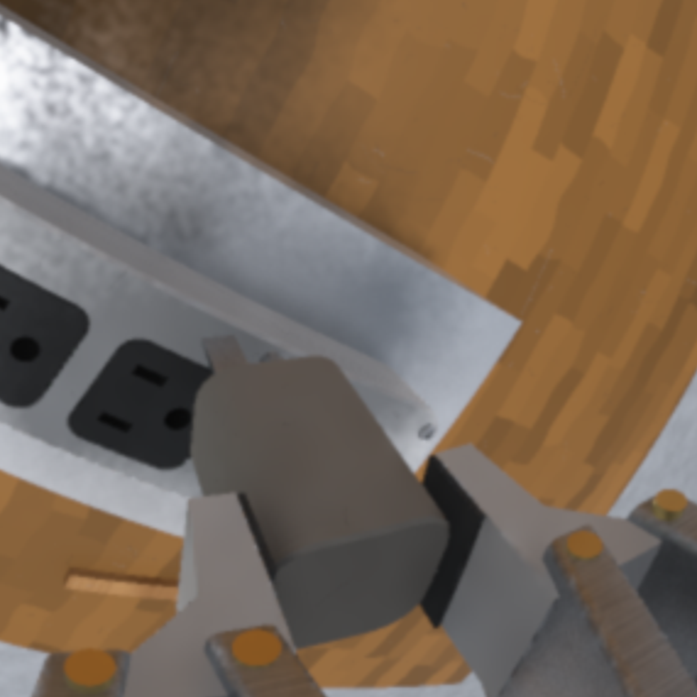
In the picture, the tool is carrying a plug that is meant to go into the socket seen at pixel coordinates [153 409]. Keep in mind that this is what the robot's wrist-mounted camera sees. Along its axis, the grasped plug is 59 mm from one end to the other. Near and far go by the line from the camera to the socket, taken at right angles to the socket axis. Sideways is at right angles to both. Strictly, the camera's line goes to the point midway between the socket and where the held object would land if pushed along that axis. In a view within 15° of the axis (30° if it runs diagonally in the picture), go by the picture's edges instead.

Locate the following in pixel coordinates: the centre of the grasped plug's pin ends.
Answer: [240, 363]
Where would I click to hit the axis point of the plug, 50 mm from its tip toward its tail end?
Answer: [330, 549]
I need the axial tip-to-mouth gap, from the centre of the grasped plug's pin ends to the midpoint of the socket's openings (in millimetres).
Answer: 3 mm
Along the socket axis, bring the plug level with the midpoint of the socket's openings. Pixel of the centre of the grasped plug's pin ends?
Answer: [236, 355]
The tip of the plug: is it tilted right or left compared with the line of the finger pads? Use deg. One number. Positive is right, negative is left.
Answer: 0
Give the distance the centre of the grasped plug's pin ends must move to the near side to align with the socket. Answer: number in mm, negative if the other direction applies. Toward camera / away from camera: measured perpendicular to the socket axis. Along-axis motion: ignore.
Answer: -4
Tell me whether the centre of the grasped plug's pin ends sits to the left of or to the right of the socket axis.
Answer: right
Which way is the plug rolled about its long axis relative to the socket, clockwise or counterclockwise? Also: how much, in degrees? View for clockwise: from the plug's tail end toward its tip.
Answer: counterclockwise, 32°
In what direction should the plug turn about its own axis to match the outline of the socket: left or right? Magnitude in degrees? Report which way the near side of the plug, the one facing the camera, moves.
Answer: right, 32°
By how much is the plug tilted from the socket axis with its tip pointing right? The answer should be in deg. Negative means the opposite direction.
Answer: +2
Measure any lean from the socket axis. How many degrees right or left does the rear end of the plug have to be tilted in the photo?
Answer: 2° right.
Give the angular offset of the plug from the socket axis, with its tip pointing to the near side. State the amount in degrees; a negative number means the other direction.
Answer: +3
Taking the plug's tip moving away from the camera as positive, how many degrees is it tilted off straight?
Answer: -3°
